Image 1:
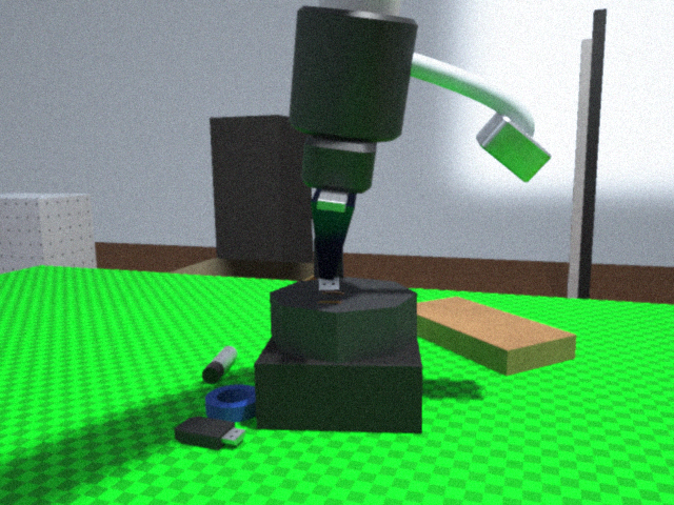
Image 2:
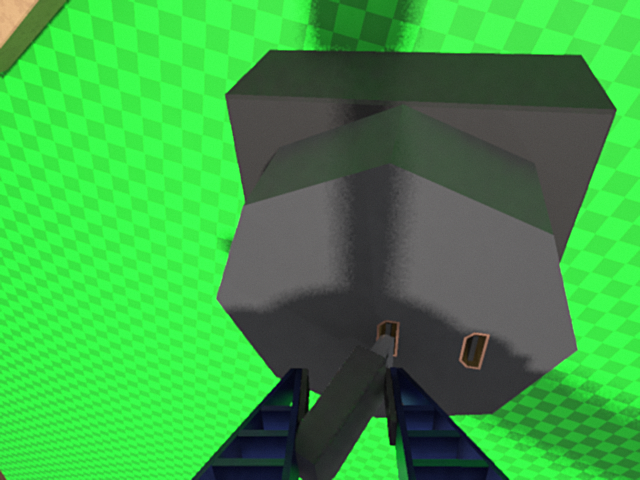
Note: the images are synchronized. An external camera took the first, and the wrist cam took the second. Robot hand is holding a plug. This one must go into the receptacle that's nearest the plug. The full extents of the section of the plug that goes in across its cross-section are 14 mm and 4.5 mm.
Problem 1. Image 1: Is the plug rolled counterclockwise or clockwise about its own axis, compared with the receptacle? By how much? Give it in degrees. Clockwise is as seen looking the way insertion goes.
0 degrees
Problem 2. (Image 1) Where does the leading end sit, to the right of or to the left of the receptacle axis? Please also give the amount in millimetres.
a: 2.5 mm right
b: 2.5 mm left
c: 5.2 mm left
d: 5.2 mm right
b
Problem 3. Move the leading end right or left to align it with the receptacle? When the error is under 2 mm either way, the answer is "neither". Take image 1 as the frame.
right
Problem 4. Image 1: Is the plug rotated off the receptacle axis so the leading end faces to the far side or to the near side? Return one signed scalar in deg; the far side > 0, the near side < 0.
-22
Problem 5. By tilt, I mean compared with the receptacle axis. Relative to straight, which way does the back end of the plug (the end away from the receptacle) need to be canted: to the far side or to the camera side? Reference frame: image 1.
Camera side
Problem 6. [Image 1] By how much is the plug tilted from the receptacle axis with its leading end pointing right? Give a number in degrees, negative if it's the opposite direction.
0
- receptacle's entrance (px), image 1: (332, 293)
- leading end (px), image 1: (329, 290)
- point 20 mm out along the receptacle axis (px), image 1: (332, 265)
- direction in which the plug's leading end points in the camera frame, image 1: [0.02, 0.98, -0.21]
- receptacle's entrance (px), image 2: (387, 338)
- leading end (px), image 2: (387, 348)
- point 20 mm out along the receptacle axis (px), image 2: (378, 397)
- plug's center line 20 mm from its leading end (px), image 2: (351, 401)
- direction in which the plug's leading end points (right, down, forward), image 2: [0.57, -0.57, 0.60]
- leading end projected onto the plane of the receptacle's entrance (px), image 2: (387, 343)
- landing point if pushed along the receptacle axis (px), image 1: (329, 293)
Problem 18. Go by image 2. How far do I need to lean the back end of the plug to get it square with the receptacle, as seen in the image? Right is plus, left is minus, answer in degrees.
21°
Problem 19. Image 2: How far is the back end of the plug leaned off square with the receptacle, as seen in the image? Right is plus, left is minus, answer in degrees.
-21°
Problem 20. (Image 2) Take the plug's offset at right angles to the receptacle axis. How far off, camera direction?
2.5 mm too far from the camera.
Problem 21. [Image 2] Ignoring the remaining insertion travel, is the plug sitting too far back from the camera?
Yes.
